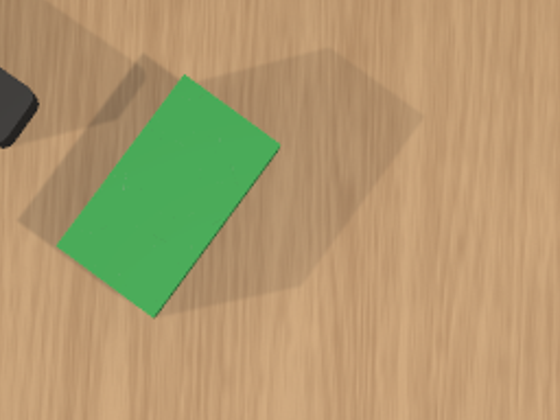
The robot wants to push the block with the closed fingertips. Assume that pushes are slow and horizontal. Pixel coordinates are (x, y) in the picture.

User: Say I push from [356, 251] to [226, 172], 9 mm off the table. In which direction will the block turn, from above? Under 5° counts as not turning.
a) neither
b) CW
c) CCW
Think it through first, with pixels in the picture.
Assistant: In the picture, it goes mostly left.
The center of mass is at [169, 197].
The push's line passes above the center of mass.
Pushing left, above the center of mass, turns it counterclockwise.
Answer: c
